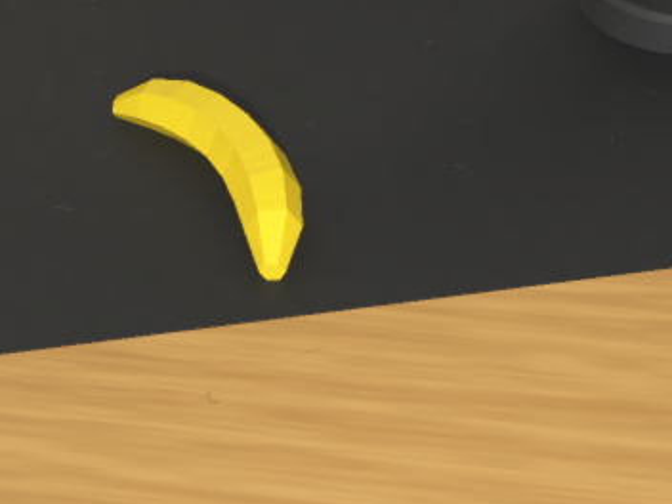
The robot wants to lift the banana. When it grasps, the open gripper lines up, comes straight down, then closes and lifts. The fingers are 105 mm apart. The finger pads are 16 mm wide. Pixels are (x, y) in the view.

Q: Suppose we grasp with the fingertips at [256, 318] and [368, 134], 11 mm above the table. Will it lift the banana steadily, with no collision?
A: No.
